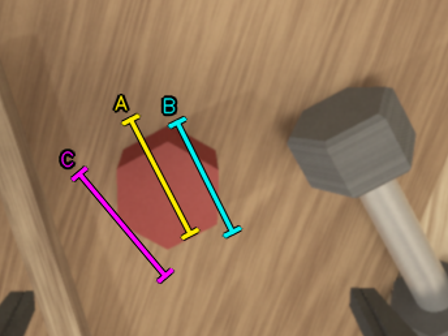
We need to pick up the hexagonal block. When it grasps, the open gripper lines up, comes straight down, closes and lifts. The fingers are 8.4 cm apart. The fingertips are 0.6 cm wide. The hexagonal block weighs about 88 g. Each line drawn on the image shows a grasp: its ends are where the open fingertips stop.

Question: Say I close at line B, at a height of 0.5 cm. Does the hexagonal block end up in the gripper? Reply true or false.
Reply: false
